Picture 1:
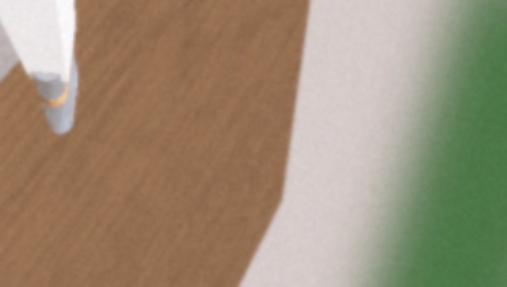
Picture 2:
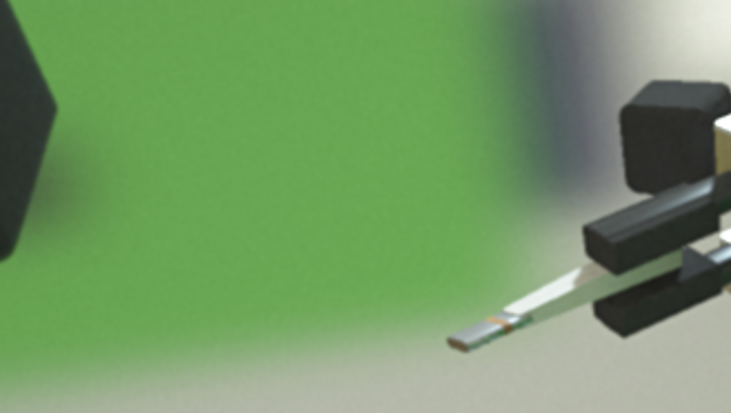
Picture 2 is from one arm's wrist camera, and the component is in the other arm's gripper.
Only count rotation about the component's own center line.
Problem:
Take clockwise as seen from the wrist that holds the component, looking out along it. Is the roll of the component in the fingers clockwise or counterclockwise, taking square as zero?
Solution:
Clockwise

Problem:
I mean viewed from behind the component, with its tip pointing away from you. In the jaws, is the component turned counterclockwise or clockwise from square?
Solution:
Clockwise
